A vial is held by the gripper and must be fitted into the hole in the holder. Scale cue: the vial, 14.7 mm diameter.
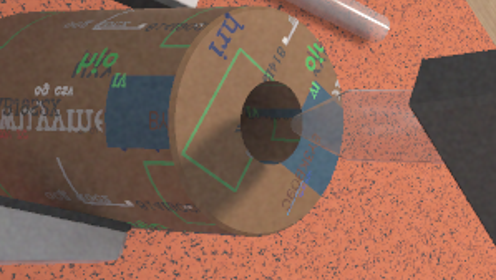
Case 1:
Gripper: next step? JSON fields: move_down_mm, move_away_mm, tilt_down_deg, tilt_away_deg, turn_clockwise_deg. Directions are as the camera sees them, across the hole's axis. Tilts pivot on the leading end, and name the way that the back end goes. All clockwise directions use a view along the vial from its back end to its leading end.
{"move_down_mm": -0.2, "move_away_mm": -1.3, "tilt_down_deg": 0, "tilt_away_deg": 0, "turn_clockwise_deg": 0}
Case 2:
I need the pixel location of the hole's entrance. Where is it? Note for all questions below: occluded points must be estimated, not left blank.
(273, 122)
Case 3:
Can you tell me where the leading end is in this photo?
(297, 124)
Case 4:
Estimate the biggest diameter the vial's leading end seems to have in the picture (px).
17
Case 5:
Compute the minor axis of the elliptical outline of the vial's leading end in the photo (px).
12
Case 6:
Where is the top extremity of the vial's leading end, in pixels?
(297, 115)
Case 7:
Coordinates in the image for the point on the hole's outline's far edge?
(303, 123)
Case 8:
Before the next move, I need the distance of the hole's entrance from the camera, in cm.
17.5 cm
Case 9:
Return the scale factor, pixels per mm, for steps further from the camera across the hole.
3.5
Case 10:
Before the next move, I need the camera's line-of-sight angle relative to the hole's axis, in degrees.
49
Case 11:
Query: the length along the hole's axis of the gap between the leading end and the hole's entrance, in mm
4.9
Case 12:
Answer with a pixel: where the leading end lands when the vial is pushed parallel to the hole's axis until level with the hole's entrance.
(277, 123)
